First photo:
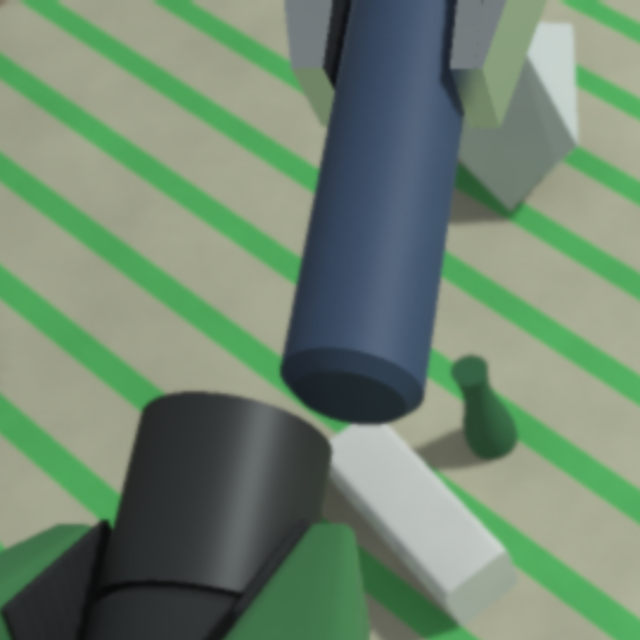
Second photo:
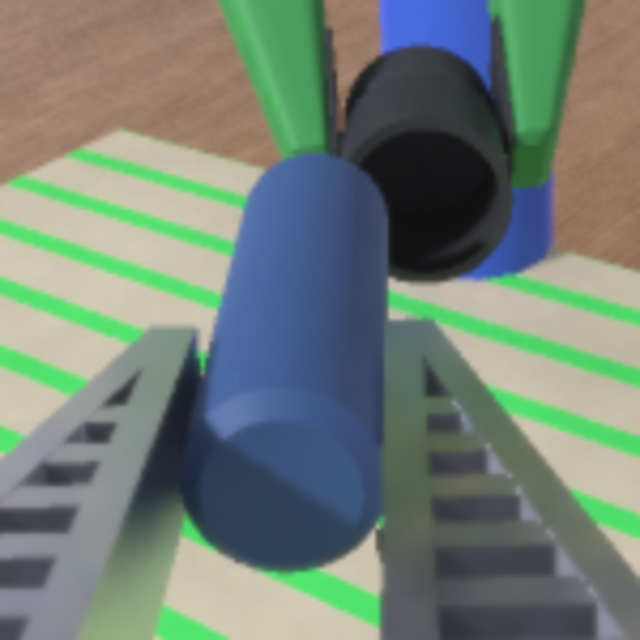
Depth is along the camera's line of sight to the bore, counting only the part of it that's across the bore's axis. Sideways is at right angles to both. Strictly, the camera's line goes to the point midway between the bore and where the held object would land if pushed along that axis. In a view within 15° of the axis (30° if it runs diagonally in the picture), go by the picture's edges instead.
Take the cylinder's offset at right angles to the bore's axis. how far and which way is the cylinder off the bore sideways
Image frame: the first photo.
10.8 mm right

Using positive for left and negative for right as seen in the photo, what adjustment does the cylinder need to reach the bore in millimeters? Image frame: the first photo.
+10.8 mm

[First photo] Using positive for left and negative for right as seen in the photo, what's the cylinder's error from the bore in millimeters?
-10.8 mm

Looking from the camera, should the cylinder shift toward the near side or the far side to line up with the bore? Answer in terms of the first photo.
Far side

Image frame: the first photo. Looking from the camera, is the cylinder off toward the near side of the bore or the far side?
Near side

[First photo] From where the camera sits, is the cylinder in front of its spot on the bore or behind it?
in front
